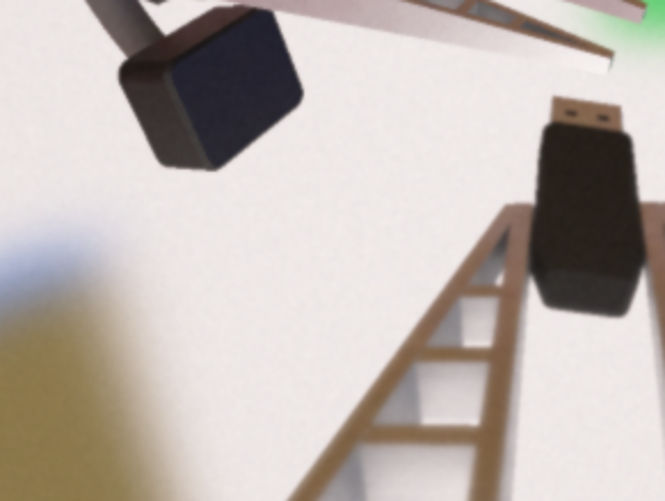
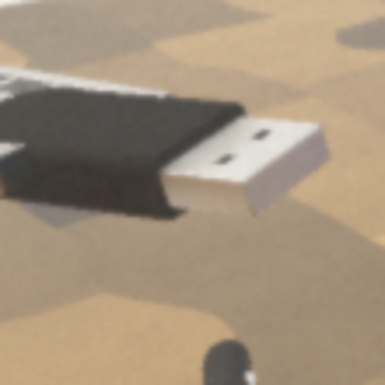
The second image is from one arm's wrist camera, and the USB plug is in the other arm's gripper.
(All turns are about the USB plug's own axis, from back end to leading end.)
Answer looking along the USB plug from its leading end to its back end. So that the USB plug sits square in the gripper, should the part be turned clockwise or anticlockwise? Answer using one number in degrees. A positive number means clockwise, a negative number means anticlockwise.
+11
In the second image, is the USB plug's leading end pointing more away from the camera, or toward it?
toward
